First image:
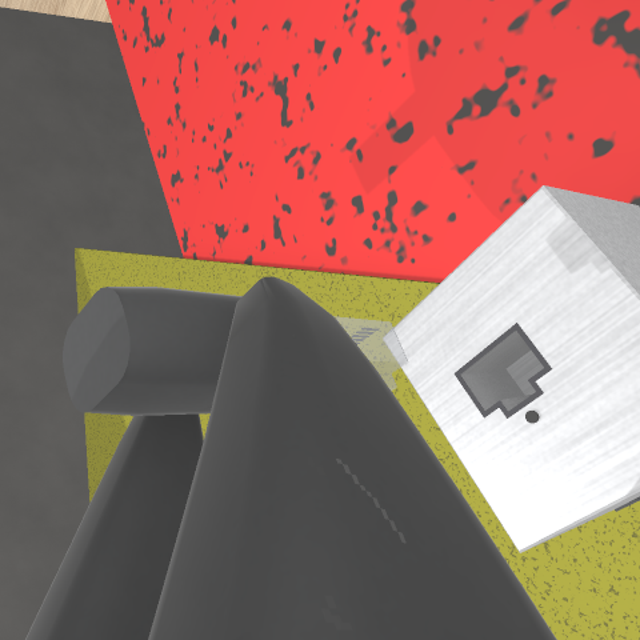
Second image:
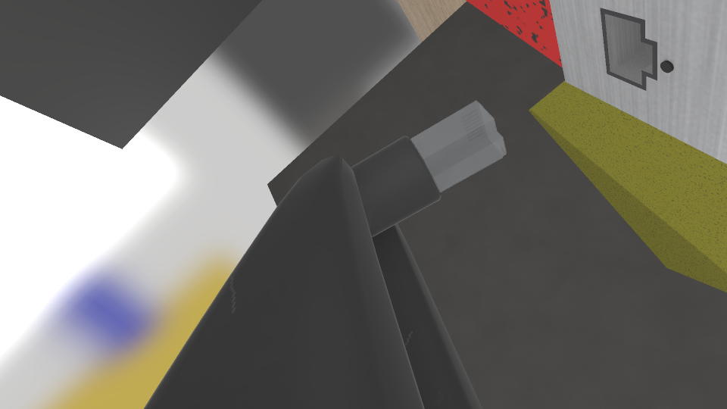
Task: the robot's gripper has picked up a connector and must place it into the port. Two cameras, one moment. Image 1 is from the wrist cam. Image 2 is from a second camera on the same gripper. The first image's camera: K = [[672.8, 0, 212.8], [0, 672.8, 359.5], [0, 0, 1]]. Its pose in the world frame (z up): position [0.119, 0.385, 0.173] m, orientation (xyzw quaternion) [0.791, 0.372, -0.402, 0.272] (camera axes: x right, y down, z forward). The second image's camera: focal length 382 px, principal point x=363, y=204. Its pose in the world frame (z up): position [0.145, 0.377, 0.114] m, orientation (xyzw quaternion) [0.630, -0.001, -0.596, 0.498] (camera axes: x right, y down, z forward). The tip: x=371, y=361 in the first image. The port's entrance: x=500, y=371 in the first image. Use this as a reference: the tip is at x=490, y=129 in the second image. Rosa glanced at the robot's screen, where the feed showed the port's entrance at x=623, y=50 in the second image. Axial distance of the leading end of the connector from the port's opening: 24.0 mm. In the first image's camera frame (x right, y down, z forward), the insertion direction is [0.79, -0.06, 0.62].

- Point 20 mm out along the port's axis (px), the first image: x=427, y=380
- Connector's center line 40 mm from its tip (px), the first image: x=139, y=352
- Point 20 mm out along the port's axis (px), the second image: x=523, y=117
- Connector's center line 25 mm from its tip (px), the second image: x=382, y=191
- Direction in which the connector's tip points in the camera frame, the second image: [0.86, -0.49, -0.14]
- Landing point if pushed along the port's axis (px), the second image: x=598, y=56
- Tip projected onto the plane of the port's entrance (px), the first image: x=462, y=353

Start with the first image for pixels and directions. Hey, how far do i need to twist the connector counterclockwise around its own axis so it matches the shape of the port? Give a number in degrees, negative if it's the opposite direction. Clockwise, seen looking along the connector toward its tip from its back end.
+7

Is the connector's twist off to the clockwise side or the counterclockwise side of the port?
clockwise

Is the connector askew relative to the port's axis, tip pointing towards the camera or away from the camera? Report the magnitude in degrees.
Away, 1°

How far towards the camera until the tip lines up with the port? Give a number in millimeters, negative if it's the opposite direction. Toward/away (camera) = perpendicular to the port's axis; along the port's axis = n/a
+6.3

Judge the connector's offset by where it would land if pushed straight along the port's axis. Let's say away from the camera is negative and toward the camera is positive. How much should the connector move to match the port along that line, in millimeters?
+6.3 mm

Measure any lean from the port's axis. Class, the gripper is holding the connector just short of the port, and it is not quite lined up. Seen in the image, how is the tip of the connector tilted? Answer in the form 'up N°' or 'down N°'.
down 5°

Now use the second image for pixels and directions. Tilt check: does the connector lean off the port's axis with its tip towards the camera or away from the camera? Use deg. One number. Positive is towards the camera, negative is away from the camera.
+1

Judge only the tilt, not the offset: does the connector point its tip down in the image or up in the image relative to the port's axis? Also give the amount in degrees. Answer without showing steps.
Down, 5°
